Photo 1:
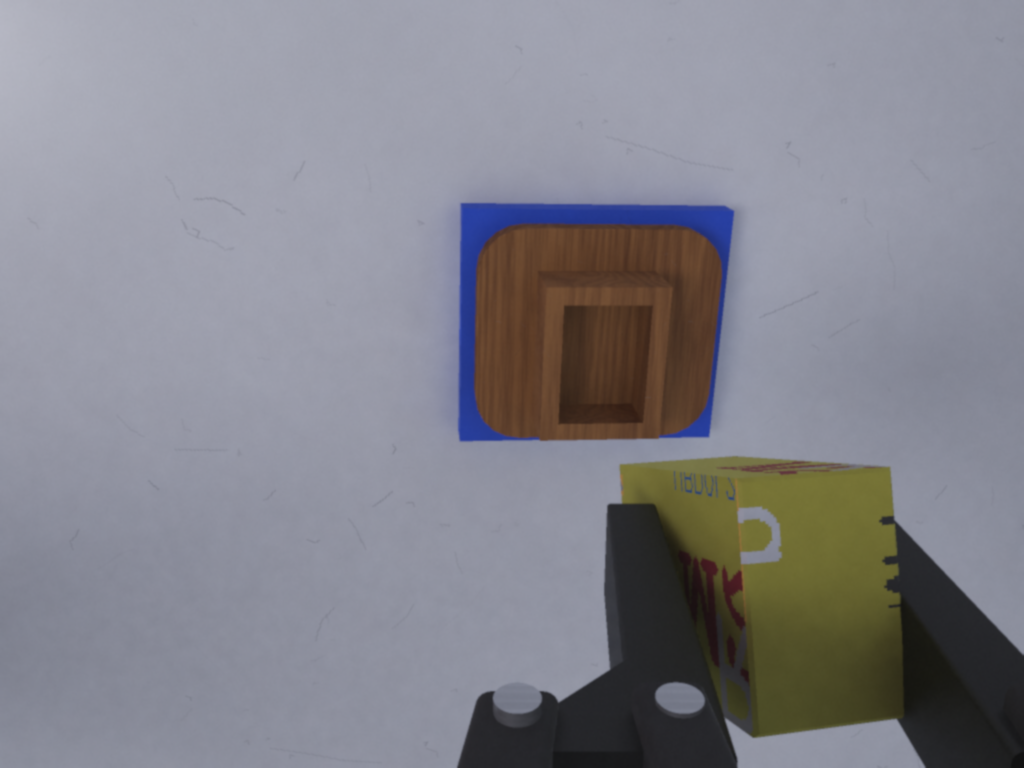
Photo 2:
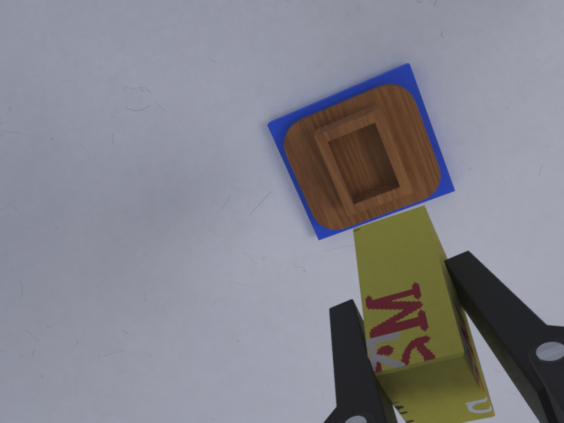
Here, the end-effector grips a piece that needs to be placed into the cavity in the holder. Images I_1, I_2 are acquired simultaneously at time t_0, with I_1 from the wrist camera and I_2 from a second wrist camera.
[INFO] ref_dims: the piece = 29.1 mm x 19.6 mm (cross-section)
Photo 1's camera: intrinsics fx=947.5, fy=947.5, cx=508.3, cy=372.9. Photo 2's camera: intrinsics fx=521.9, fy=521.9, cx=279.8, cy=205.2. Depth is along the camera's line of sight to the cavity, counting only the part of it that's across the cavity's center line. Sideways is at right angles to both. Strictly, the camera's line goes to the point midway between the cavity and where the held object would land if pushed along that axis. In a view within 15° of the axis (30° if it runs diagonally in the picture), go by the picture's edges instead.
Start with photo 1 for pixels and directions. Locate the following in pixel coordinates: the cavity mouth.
(604, 365)

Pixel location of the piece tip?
(682, 551)

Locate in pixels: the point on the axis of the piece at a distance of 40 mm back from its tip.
(809, 594)

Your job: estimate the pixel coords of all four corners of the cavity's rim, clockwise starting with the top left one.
(564, 305), (652, 305), (643, 423), (558, 424)

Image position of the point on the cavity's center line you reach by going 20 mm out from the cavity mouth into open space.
(621, 394)

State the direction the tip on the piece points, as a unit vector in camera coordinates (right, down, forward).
[-0.19, 0.06, 0.98]

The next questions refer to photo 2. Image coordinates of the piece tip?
(404, 249)

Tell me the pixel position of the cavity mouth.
(364, 164)

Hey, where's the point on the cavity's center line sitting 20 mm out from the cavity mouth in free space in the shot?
(366, 176)

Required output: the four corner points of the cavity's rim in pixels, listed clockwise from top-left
(327, 141), (375, 122), (400, 187), (353, 204)

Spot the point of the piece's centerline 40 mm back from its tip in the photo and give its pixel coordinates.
(432, 381)

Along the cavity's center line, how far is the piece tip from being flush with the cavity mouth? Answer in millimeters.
95 mm

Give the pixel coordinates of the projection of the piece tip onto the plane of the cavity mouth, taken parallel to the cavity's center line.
(380, 164)

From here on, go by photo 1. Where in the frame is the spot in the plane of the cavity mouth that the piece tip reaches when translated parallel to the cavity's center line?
(579, 355)

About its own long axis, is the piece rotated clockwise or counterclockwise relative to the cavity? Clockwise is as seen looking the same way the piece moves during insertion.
Counterclockwise

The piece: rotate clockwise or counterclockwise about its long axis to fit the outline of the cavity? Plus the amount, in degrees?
Clockwise, 1.6°

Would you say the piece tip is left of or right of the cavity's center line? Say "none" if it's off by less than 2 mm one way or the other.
Left

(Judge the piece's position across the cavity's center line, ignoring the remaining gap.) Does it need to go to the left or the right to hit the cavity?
right

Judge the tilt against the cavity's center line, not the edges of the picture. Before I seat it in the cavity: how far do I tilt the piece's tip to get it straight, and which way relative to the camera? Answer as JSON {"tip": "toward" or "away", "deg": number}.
{"tip": "toward", "deg": 17.8}

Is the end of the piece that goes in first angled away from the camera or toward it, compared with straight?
away

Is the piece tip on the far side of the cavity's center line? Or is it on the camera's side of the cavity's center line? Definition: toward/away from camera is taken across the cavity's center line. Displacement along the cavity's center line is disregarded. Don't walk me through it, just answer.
Camera's side

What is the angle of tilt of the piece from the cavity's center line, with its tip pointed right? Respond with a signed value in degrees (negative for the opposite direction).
-16.1
